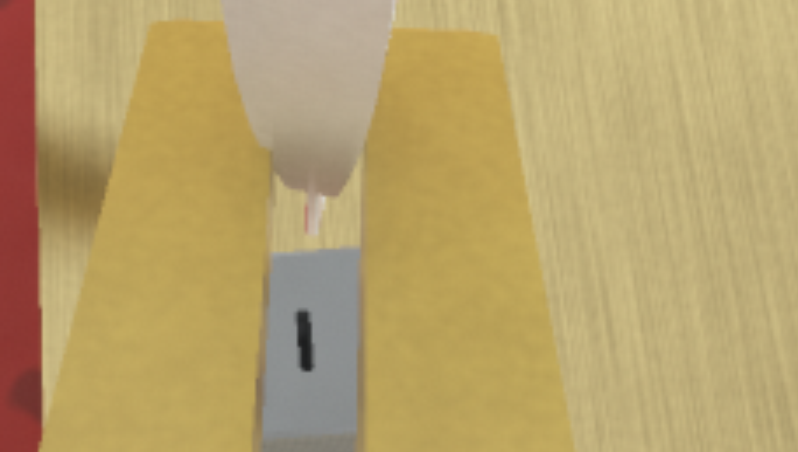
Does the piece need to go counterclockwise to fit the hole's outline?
Yes

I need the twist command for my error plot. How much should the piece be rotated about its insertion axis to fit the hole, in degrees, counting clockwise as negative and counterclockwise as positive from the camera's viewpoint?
16°

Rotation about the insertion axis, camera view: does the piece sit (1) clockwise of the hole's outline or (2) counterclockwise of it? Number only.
1

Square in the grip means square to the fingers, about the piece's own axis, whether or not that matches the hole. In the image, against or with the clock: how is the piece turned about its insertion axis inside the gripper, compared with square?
with the clock

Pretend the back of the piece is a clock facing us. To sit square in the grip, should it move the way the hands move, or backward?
It should move backward, 10°.

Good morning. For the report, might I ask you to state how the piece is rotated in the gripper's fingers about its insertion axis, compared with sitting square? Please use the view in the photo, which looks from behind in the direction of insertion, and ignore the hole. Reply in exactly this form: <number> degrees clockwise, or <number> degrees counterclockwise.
10 degrees clockwise

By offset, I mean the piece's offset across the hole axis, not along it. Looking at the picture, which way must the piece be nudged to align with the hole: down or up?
Down

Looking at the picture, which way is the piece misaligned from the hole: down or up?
Up

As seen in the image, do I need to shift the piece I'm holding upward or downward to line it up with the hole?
downward
